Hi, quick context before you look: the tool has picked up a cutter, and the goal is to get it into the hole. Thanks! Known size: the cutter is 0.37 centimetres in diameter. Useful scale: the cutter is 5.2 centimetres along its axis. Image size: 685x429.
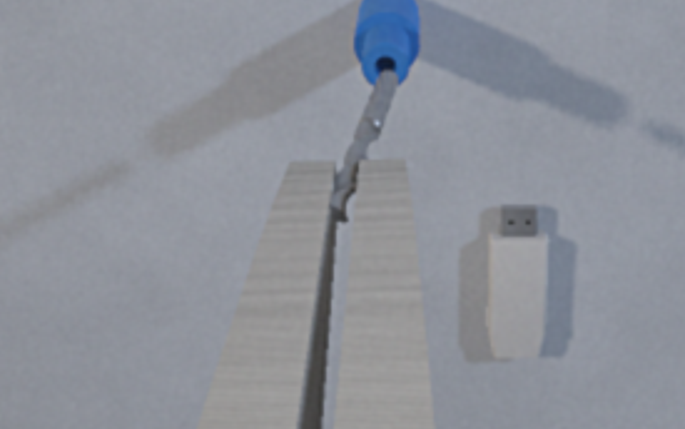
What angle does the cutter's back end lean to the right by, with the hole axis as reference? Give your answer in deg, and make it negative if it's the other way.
-6
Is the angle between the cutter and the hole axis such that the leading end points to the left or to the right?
Right
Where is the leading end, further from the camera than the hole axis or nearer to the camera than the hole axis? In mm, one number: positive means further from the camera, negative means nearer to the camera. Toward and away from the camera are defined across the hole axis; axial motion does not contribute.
0.4
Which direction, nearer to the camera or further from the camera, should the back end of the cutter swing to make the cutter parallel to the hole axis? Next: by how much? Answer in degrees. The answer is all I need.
Nearer, 1°
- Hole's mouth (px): [385, 66]
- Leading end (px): [388, 80]
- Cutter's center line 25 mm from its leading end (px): [367, 134]
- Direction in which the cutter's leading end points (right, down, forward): [0.10, -0.28, 0.95]
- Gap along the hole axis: 6.2 mm
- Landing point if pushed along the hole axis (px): [388, 69]
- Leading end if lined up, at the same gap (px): [384, 77]
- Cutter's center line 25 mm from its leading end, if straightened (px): [385, 133]
